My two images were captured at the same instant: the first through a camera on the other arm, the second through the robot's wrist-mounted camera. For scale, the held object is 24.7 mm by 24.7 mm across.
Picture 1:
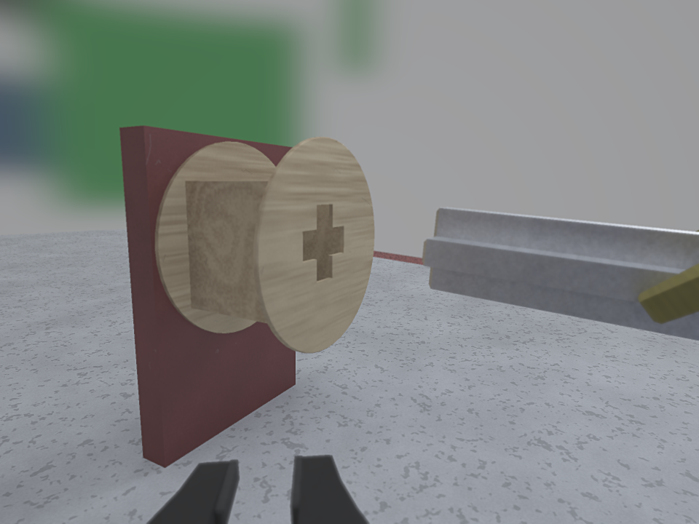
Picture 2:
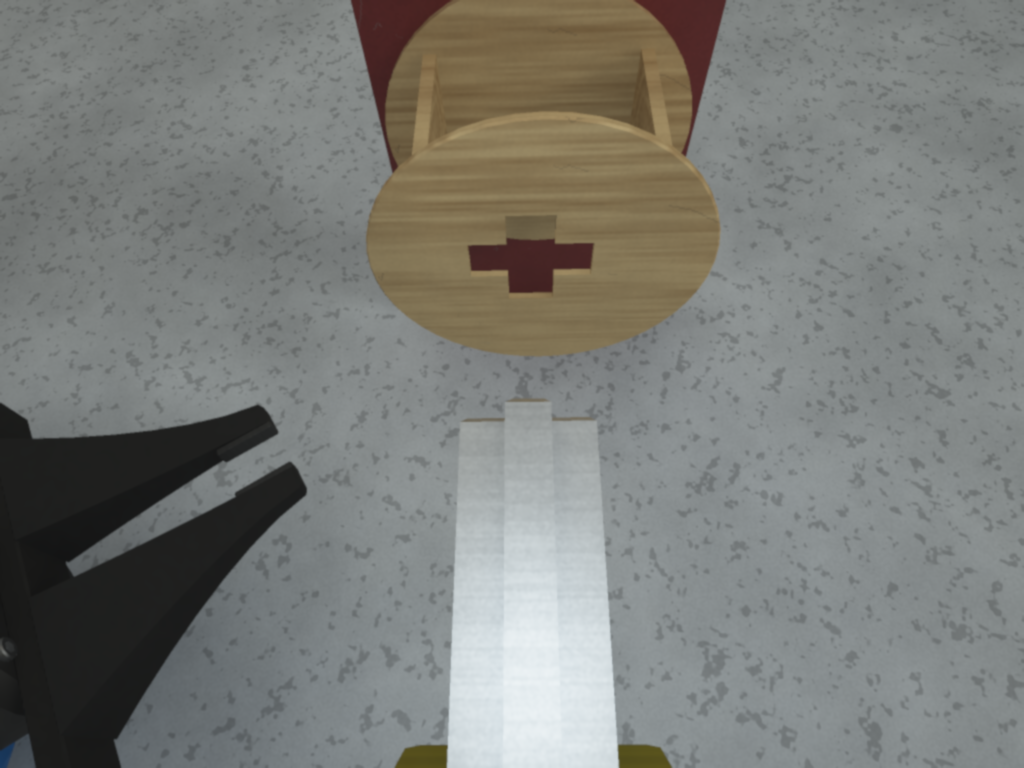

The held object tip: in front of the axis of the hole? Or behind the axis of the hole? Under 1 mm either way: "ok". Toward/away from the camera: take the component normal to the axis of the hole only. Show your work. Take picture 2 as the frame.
Picture 2: leading end at (528, 423), hole at (530, 260)
Picture 1: leading end at (435, 247), hole at (324, 243)
Let g be the gap along the axis, d the offset away from picture 2's camera, and s the offset to the right in picture 2
s ≈ -1.1 mm
In picture 2 it looks 30.0 mm out along the axis: 0.76 g + 0.65 d = 30.0
In picture 1 it looks -1.6 mm across the axis (down is positive): 0.99 d - 0.15 s = -1.6
Solving: g = 41.0 mm, d = -1.8 mm
=> in front
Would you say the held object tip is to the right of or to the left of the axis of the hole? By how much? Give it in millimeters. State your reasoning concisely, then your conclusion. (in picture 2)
Leading end at (528, 423), hole at (530, 260)
Gap along the axis ≈ 41.0 mm
Pushed straight in, it lands at (525, 255)
Its miss has a component of 5.0 px to the left
Scale that way ≈ 4.54 px/mm
Offset = 5.0 / 4.54 = 1.1 mm
=> 1.1 mm left
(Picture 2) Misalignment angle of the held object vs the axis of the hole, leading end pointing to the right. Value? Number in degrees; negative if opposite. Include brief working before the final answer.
Leading end at (528, 423)
50 mm back along its center line: (532, 725)
If it were straight, that would be at (532, 725)
The difference has a component of 0.9 px to the left
At about 6.63 px/mm, that's 0.9 / 6.63 = 0.1 mm
Its rear end leans asin(0.1 / 50) = 0° that way
=> 0
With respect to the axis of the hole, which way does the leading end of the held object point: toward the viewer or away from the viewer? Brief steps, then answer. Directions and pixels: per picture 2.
If it were straight, the held object would be seen about 64° from end-on
It's seen about 67° from end-on
Its rear end leans 67 - 64 = 3° away from the viewer, so its leading end points toward the viewer
=> toward
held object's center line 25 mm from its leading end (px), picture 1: (520, 259)
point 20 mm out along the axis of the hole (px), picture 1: (375, 247)
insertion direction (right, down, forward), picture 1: [-0.87, -0.09, 0.48]
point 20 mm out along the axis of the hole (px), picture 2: (532, 335)
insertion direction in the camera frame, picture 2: [0.00, -0.87, 0.50]
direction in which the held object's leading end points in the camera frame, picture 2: [0.00, -0.90, 0.44]
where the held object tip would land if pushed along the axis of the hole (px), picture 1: (323, 238)
